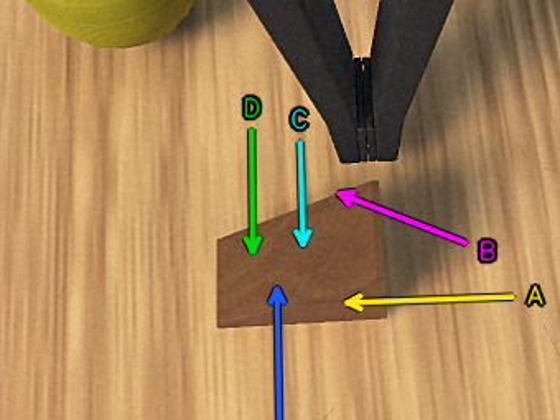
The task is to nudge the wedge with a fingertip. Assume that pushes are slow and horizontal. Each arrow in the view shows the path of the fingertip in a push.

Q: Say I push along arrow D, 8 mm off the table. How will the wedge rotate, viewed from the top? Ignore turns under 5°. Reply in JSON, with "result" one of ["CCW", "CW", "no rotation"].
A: {"result": "CCW"}
